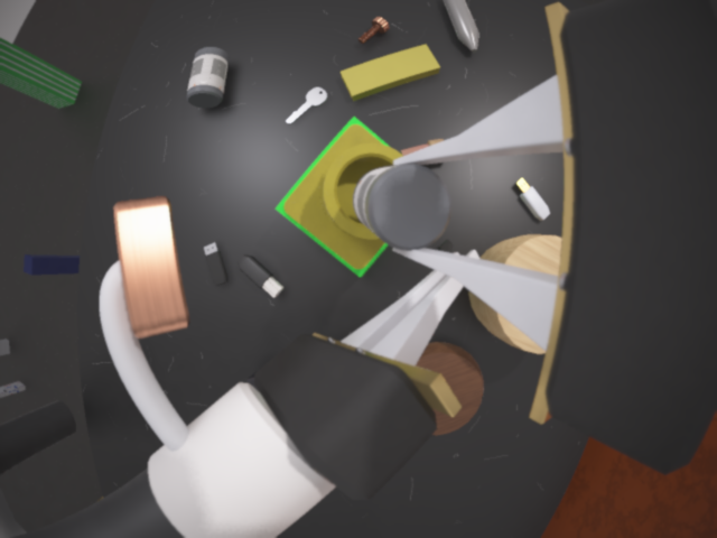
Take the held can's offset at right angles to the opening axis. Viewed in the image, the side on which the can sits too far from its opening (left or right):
Right
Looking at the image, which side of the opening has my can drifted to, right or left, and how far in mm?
Right, 5 mm
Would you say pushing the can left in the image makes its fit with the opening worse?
No
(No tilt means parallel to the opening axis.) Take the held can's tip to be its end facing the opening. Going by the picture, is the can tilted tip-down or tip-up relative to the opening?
tip-up
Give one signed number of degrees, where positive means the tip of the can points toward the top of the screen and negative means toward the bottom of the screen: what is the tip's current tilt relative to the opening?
4
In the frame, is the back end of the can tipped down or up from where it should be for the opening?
down
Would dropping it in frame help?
No
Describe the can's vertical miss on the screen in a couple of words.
Too far down
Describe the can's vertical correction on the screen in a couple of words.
Move it up
